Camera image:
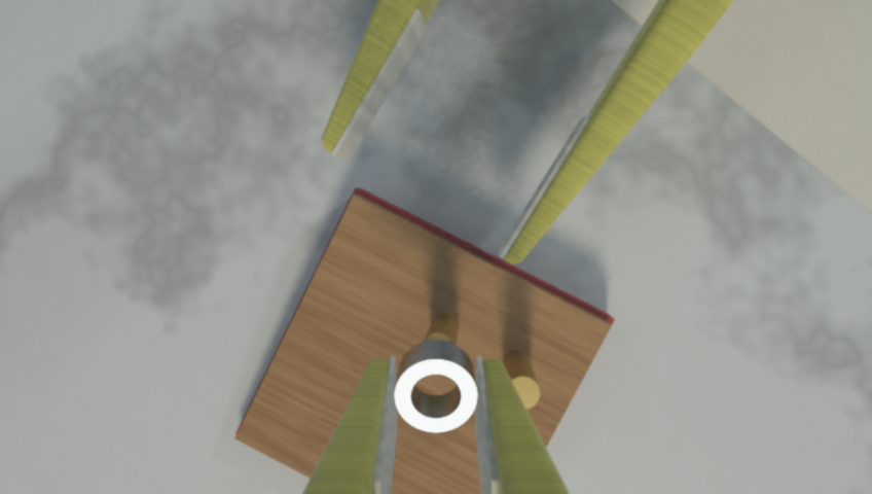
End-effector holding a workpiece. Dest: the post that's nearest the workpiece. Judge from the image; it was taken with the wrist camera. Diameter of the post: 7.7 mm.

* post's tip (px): (438, 349)
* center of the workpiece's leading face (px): (436, 373)
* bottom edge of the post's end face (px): (438, 365)
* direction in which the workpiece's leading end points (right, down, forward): [0.00, -0.31, 0.95]
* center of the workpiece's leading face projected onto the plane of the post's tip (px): (438, 366)
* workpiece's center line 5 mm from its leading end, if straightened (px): (434, 379)
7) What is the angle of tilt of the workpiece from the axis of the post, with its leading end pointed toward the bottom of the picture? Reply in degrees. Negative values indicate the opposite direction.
-14
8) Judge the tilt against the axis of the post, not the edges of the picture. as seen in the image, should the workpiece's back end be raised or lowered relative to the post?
it should be raised.
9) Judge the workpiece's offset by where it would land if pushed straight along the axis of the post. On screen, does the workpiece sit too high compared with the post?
No
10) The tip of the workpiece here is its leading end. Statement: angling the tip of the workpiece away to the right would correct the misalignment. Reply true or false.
true
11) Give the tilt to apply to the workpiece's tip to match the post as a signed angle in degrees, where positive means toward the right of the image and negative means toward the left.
+4°
